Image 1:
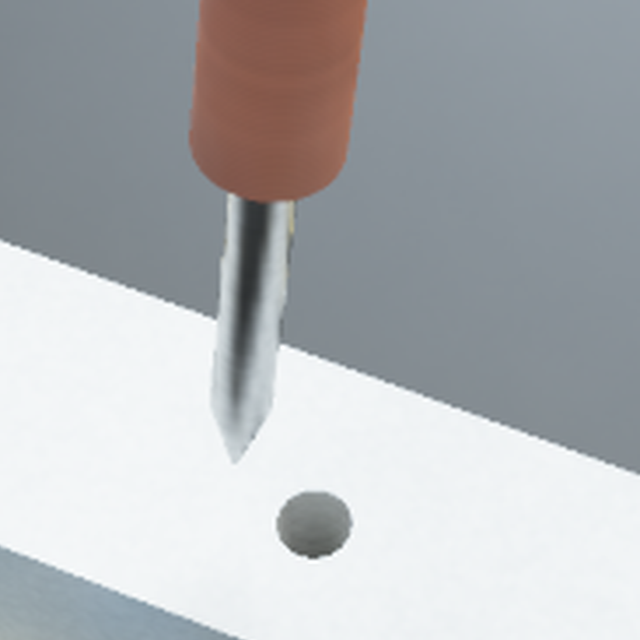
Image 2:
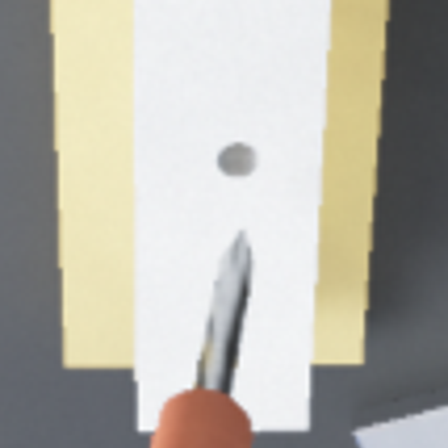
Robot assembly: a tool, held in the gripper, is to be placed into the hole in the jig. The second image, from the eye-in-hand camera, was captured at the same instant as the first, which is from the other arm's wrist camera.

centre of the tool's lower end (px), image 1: (234, 460)
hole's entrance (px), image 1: (314, 524)
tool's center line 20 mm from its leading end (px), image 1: (259, 232)
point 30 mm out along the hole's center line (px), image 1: (298, 250)
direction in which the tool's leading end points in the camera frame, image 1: [-0.10, 0.66, 0.74]
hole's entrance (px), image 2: (238, 160)
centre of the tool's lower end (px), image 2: (243, 229)
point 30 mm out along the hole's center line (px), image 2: (259, 380)
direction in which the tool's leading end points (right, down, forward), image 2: [0.19, -0.44, 0.88]
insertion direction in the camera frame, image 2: [0.01, -0.48, 0.88]
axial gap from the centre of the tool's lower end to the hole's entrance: 0.5 cm
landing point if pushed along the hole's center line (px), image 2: (240, 197)
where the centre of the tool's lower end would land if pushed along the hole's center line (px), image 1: (238, 501)
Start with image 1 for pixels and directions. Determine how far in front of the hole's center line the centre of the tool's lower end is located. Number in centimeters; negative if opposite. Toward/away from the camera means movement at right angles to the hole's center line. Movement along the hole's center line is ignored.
-0.2
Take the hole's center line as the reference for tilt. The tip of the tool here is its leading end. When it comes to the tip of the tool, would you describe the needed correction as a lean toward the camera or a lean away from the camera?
Away
